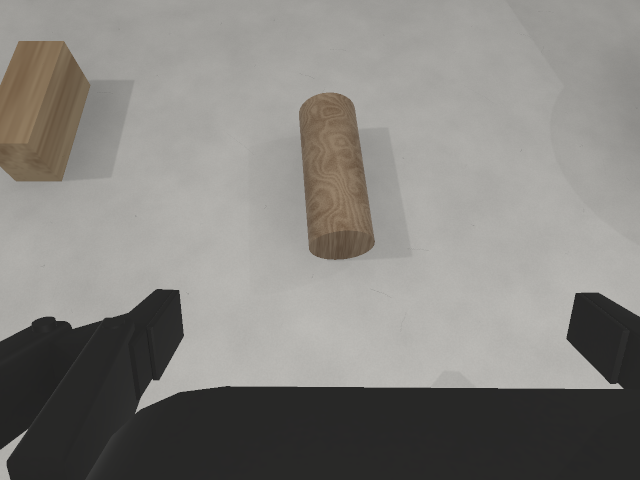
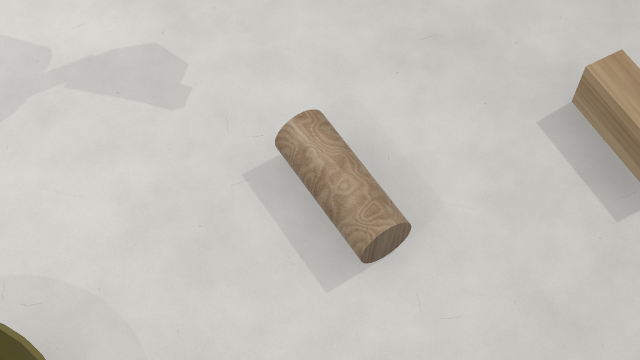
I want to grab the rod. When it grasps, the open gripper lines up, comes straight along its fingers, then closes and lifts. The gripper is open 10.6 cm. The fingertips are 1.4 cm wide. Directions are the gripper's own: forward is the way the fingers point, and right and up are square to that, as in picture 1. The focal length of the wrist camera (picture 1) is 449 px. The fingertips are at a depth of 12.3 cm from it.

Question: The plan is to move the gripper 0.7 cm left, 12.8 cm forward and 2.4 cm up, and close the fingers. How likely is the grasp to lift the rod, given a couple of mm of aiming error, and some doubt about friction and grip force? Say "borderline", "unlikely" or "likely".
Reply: borderline

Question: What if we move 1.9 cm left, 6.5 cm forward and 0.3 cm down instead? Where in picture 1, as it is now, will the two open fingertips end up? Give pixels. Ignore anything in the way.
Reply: [182, 244] and [439, 246]

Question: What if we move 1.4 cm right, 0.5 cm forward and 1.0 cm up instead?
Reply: [233, 272] and [617, 274]

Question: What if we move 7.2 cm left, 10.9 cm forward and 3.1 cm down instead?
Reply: [111, 266] and [312, 268]

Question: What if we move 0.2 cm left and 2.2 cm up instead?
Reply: [166, 237] and [579, 240]

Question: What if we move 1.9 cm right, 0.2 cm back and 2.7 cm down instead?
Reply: [256, 399] and [624, 402]
